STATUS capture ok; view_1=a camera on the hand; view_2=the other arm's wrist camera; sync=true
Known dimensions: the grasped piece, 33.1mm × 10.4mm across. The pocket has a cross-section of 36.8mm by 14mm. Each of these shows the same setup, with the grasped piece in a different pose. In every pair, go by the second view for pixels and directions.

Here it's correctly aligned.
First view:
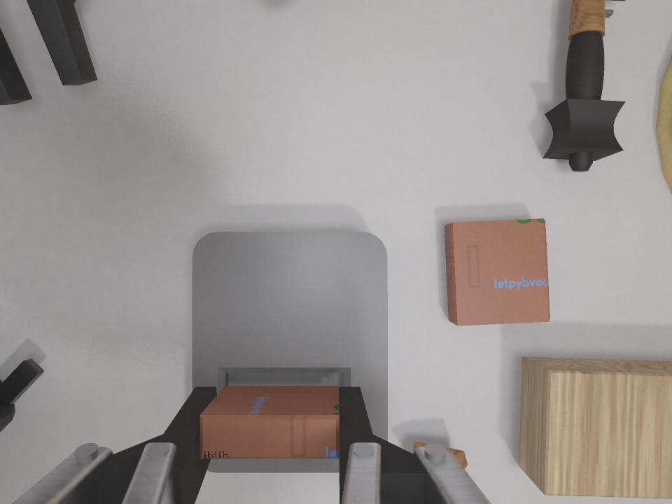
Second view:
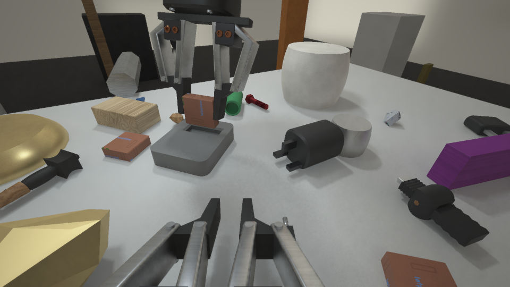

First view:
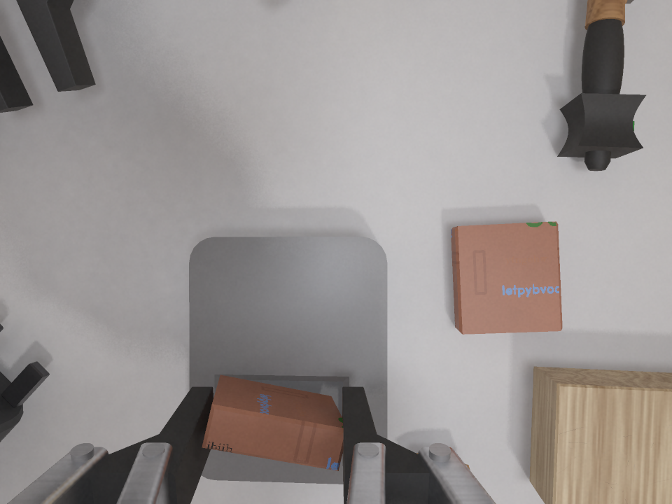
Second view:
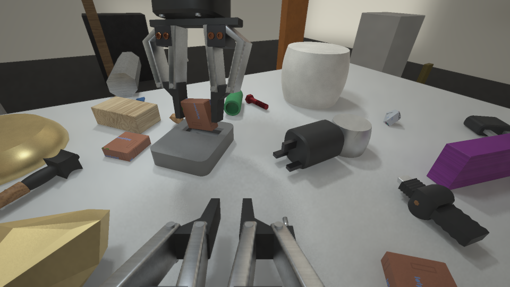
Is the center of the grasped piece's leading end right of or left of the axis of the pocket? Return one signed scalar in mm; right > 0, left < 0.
0.6
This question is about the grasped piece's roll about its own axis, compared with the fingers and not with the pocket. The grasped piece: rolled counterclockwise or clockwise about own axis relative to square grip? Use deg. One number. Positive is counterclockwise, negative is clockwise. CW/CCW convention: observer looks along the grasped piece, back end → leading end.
-13.0
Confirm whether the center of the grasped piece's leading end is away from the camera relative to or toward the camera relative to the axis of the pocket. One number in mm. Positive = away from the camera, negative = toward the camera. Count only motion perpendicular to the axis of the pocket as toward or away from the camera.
-2.7
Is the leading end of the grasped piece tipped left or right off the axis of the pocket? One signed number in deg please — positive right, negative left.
10.6
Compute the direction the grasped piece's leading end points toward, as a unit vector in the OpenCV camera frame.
[0.18, 0.85, 0.50]

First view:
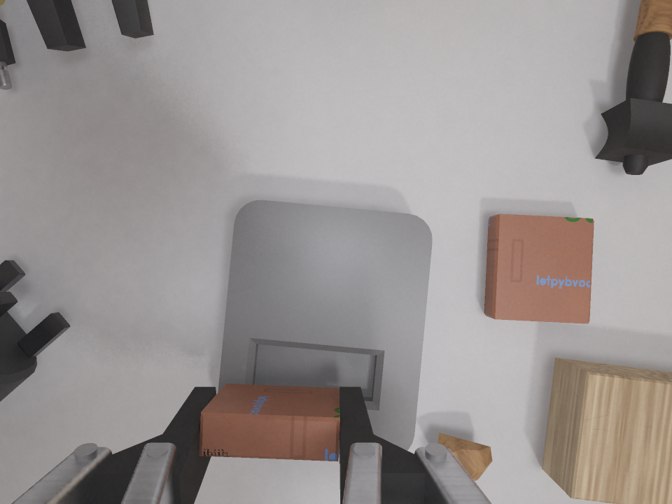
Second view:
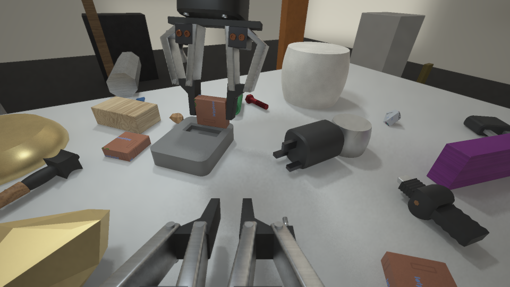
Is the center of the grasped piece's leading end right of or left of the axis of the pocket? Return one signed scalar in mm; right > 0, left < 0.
11.6
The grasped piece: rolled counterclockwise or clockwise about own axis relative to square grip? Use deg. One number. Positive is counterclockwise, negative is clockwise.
-2.3
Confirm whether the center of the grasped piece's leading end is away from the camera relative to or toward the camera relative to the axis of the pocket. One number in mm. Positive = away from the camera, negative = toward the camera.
3.1
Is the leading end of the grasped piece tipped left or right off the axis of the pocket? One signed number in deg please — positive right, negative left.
0.0
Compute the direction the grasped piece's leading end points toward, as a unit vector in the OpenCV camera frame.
[-0.03, 0.83, 0.56]

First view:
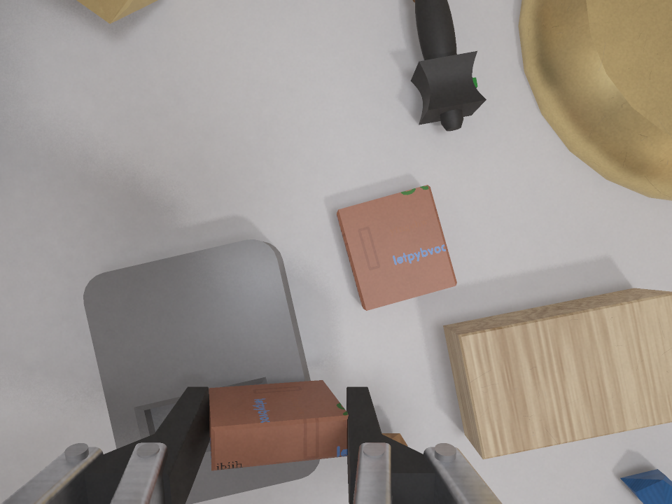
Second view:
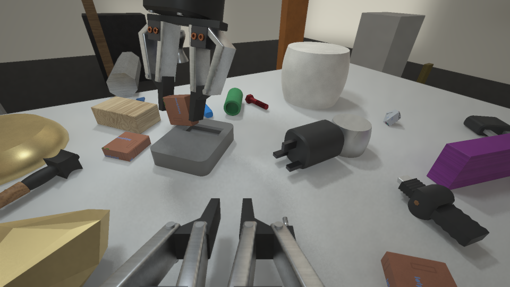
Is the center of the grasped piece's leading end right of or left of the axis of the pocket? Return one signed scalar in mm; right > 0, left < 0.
-18.2
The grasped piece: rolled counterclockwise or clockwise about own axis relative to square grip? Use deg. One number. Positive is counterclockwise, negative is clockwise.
-0.4
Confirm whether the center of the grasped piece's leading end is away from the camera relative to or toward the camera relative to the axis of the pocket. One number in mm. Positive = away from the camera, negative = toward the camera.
8.6
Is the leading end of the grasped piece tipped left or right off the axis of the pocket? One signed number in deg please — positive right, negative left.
6.5
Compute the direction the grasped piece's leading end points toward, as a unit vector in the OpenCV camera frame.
[0.15, 0.91, 0.39]

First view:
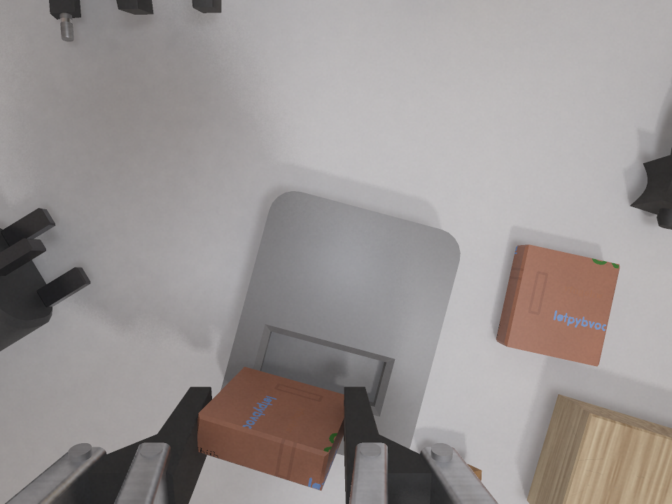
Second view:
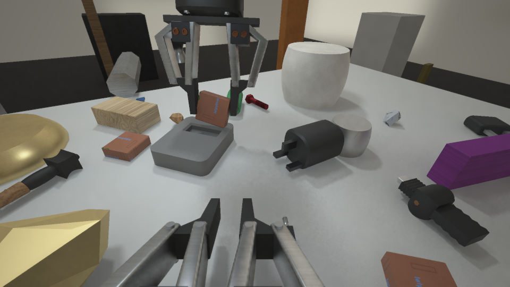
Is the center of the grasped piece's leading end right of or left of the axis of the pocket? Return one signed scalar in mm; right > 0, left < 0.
9.2
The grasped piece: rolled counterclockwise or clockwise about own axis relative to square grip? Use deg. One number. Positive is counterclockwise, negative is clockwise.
-10.6
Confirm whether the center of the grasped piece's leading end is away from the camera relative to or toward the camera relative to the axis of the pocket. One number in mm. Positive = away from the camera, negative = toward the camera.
4.2
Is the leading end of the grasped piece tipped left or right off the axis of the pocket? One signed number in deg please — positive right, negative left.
-15.2
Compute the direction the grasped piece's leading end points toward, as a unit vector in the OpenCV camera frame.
[-0.25, 0.89, 0.38]

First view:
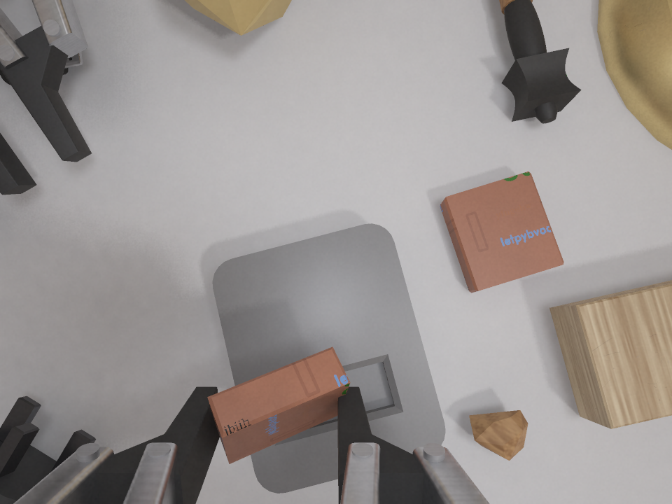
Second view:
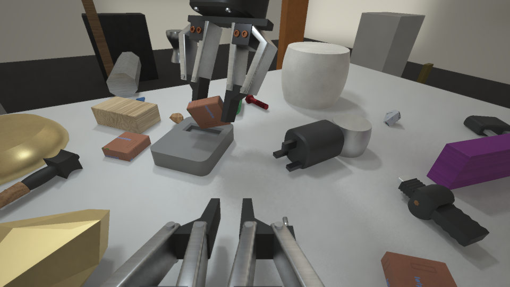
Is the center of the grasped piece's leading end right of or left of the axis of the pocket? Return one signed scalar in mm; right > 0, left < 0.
14.7
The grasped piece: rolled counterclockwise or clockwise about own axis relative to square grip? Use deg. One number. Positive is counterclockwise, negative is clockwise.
25.3
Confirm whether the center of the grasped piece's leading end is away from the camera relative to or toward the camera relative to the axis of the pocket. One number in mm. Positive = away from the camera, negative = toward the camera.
-6.6
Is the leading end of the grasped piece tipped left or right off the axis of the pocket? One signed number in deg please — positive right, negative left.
22.8
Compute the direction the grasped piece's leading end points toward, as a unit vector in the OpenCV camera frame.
[0.31, 0.59, 0.75]
